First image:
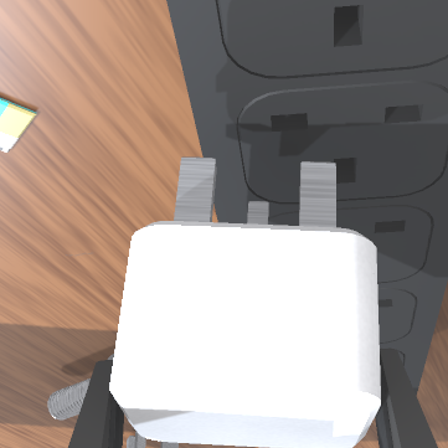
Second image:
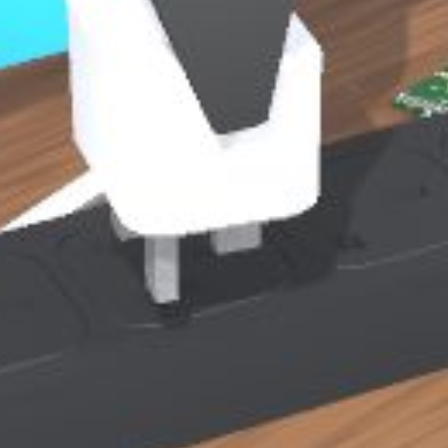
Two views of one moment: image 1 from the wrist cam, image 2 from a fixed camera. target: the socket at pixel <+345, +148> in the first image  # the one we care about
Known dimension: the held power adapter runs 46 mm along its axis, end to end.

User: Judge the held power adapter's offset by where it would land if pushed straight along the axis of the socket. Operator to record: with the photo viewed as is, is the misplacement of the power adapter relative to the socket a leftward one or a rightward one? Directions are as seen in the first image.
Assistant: Leftward
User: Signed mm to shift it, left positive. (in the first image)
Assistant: -18 mm
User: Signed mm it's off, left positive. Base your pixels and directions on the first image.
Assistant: 18 mm
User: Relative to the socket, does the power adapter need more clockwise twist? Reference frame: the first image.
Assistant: No.
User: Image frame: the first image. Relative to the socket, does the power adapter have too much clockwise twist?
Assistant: Yes.
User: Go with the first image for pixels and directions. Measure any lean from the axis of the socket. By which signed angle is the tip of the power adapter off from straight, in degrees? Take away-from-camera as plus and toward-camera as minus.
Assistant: -4°
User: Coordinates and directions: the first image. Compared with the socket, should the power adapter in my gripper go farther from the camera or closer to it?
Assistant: It should go farther from the camera.
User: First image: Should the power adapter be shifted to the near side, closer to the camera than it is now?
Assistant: No
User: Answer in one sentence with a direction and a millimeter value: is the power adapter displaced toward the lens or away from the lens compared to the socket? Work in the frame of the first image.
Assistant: It is displaced 2 mm toward the lens.
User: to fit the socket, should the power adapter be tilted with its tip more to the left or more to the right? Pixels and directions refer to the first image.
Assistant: left
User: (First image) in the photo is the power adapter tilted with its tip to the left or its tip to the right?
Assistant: right
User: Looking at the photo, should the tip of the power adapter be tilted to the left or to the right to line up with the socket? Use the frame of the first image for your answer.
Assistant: To the left.
